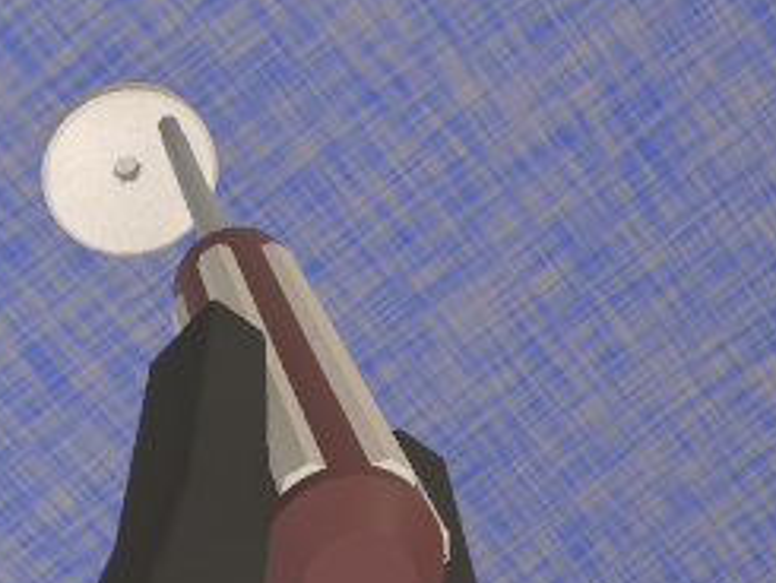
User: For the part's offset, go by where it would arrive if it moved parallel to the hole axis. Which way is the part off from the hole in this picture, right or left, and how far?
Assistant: Right, 8.7 mm
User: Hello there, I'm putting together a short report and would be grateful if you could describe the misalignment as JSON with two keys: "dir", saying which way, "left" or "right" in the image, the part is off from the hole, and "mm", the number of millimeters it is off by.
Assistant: {"dir": "right", "mm": 8.7}
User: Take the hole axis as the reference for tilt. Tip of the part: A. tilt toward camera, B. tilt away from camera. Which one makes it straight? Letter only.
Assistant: A
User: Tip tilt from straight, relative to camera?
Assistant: 5° away from the camera.
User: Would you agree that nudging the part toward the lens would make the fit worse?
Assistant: Yes
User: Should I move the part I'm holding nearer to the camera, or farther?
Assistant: I should move it farther.
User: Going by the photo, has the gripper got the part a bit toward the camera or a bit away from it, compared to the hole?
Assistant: A bit toward the camera, 5.9 mm.
